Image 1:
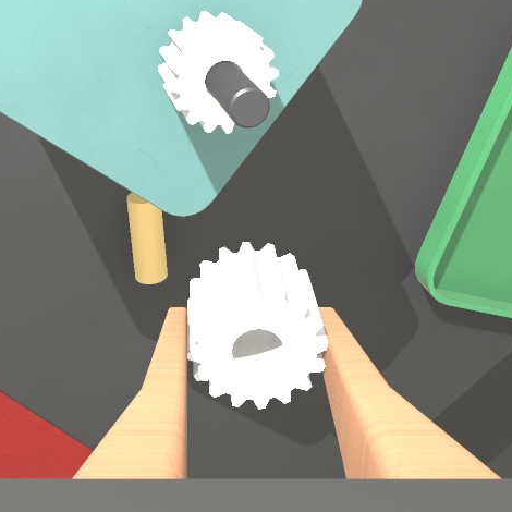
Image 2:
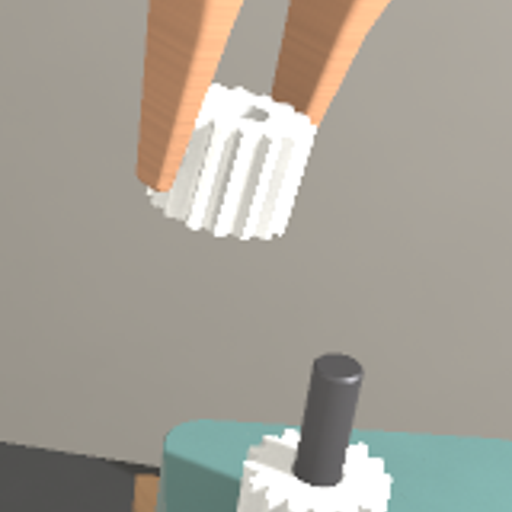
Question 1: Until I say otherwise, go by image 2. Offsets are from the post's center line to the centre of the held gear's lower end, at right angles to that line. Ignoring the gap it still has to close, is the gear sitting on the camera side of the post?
No
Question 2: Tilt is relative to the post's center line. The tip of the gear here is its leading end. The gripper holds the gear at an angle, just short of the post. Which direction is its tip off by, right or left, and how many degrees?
Left, 8 degrees
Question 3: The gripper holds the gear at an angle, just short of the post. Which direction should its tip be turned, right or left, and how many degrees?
Right, 8 degrees
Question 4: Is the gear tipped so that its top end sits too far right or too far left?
right
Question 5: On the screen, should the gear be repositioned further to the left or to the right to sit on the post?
It should be repositioned further to the right.
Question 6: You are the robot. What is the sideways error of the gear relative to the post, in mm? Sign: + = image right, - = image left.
-24.3 mm
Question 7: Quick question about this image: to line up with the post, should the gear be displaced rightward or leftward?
It should be displaced rightward.
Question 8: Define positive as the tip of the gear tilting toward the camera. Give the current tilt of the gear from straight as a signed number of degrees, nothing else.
7
